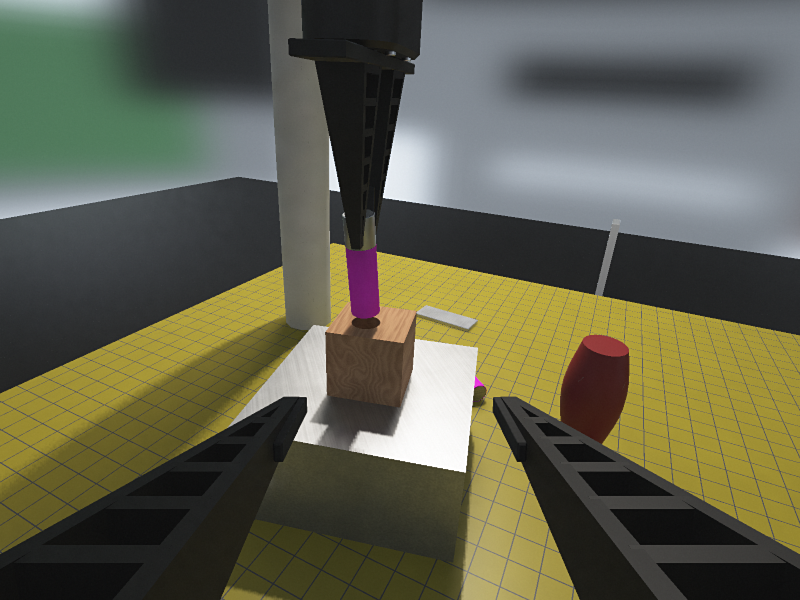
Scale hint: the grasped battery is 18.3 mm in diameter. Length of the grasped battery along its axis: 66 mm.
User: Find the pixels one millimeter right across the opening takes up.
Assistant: 1.5

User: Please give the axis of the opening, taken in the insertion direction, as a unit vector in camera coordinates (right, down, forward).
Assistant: [-0.04, 0.91, 0.41]

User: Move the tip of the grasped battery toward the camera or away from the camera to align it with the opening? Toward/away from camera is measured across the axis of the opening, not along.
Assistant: away

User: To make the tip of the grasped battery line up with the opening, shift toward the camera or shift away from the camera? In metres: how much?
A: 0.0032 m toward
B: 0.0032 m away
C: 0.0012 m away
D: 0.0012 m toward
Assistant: B

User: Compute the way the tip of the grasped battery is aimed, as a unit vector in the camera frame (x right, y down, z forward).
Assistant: [0.03, 0.87, 0.50]

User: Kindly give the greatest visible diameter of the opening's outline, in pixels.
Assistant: 29

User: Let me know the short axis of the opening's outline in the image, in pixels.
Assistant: 13

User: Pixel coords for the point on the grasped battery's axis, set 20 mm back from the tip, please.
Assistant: (363, 283)

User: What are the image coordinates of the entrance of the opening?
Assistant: (366, 322)

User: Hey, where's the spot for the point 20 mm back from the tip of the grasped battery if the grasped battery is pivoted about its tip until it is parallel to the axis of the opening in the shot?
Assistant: (366, 282)

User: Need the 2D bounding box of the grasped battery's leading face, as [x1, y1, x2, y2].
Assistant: [351, 304, 379, 319]

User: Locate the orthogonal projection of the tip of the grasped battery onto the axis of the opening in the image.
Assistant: (366, 309)

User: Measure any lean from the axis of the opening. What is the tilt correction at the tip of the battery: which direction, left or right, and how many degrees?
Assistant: Left, 4°

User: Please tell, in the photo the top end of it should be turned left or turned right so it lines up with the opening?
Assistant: right

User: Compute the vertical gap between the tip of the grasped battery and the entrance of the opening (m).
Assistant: 0.0095

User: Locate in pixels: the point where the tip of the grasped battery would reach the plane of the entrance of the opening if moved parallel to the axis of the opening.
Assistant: (365, 324)

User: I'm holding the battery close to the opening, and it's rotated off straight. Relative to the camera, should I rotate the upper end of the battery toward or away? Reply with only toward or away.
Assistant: away

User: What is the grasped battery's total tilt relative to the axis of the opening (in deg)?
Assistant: 7
